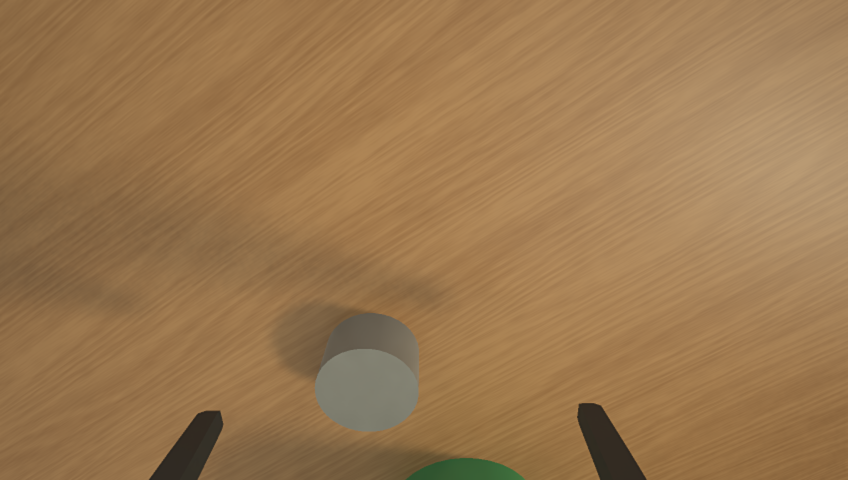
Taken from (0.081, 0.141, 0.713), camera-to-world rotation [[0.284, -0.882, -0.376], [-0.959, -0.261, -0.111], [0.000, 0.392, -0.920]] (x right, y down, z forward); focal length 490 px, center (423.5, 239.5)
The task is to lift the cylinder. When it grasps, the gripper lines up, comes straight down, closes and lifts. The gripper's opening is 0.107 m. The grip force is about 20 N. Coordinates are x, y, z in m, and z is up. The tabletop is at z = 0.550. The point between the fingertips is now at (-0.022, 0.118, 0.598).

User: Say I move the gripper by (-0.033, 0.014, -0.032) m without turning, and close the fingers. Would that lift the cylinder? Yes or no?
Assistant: No

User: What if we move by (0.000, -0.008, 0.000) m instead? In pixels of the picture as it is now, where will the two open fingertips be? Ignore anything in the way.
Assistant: (248, 423) and (602, 416)

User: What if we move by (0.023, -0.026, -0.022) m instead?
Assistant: (335, 335) and (660, 329)

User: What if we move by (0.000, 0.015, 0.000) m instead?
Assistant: (170, 406) and (530, 399)
